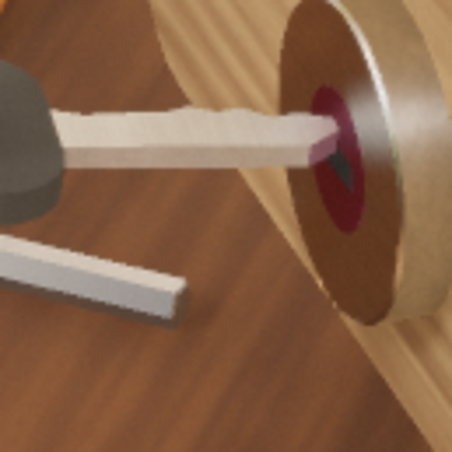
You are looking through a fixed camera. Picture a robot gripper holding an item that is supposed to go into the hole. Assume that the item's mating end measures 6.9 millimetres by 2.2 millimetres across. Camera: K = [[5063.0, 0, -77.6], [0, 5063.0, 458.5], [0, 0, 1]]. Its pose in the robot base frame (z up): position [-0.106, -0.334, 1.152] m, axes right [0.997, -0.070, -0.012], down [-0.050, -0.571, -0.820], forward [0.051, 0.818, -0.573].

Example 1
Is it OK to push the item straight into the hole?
No. Swing the item's tail end 9° toward the bottom of the picture and 4° toward the viewer, pivoting on its leading end. Move the item 2.1 mm toward the bottom of the picture and 1.6 mm away from the viewer. Then slide it straight in.
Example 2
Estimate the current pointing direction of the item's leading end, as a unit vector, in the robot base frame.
[0.99, 0.08, -0.09]
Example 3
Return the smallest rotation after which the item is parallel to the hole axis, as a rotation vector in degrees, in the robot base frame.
[1, -5, 9]
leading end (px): (334,134)
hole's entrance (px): (336,159)
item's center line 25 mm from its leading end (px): (46,137)
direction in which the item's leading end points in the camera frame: [0.98, -0.02, 0.17]
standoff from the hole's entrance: 0.4 mm
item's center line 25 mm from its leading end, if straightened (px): (55,184)
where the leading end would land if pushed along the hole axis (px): (339,134)
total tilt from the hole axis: 10°
